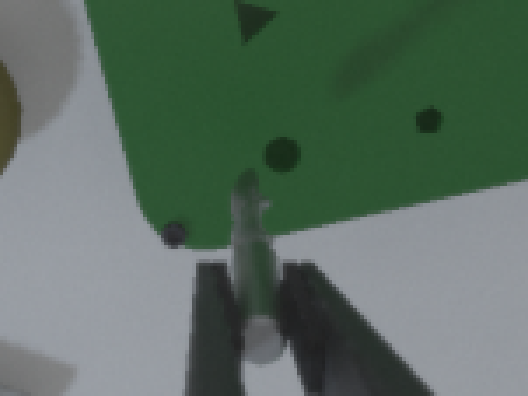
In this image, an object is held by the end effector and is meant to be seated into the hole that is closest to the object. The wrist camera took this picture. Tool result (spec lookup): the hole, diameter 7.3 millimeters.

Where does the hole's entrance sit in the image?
[282, 155]
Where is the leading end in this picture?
[249, 185]
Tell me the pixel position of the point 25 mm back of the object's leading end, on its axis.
[252, 236]
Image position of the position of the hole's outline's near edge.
[277, 137]
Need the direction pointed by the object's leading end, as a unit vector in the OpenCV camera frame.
[0.08, -0.32, 0.94]
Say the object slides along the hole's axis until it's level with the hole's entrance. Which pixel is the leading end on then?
[242, 158]
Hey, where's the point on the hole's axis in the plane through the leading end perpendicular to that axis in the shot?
[291, 182]
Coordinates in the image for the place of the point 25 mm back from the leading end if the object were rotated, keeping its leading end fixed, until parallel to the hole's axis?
[261, 236]
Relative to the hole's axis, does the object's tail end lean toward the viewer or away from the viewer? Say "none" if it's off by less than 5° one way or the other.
none
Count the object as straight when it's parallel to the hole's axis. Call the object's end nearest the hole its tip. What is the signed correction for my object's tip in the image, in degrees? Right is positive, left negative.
-3°
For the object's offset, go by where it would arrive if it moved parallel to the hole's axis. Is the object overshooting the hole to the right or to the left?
left
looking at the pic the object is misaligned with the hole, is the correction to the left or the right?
to the right
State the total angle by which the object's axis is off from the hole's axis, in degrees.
3
